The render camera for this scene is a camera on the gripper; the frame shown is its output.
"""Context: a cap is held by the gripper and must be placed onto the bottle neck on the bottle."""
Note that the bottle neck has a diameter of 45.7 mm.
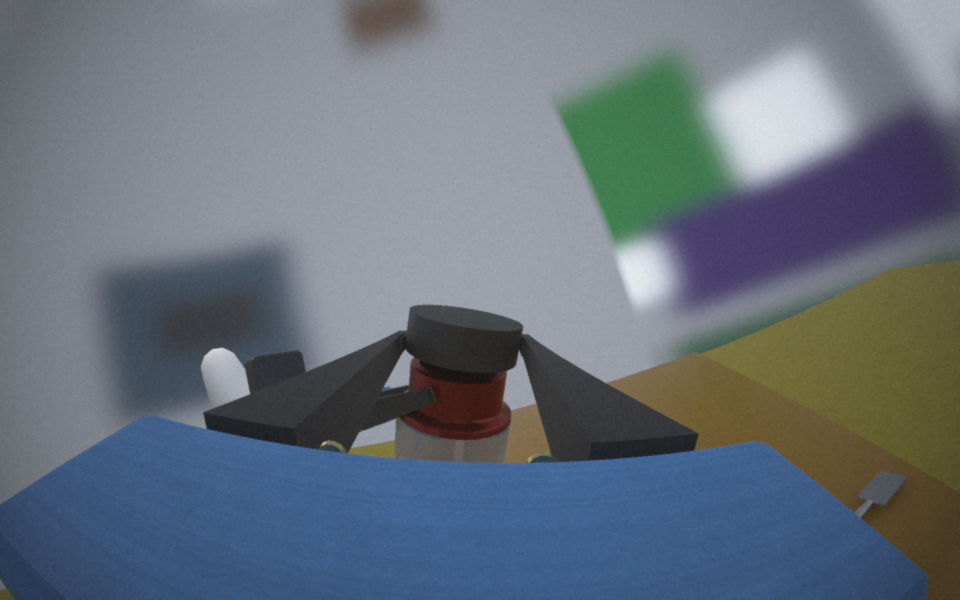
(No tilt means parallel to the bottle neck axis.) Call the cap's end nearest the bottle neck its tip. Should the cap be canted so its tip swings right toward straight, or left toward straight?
Right
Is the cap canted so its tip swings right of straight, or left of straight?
Left
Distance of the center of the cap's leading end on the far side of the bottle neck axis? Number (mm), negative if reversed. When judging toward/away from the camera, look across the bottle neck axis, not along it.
-6
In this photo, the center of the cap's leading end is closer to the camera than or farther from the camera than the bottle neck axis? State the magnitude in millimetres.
Closer, 6 mm
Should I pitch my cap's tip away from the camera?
Yes.
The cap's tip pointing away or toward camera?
toward
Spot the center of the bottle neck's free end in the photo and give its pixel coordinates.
(459, 364)
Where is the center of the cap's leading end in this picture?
(460, 354)
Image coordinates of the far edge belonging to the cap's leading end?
(462, 341)
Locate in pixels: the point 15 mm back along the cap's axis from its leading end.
(465, 321)
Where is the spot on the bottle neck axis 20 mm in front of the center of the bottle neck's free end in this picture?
(463, 322)
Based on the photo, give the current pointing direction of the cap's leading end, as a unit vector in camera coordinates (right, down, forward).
[-0.16, 0.98, 0.12]
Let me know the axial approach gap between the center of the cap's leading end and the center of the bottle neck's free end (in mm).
7 mm
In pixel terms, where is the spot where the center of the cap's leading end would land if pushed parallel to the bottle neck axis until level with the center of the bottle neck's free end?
(459, 368)
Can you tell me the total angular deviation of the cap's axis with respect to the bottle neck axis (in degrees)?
3 deg
